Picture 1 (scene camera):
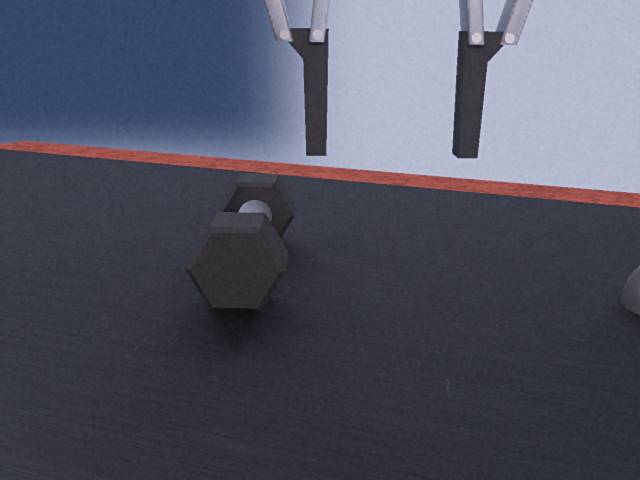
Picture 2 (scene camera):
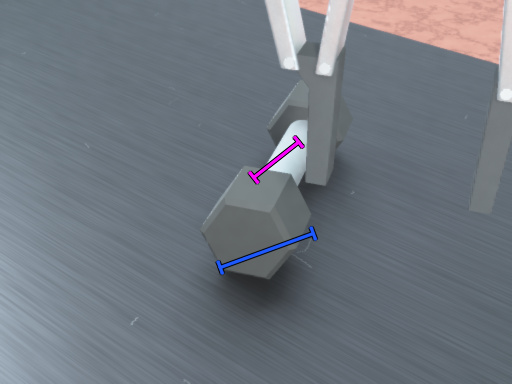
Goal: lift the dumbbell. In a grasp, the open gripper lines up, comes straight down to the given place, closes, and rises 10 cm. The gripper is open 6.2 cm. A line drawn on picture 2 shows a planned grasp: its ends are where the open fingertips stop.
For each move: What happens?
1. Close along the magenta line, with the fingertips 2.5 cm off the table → A finger hits the dumbbell on the way in.
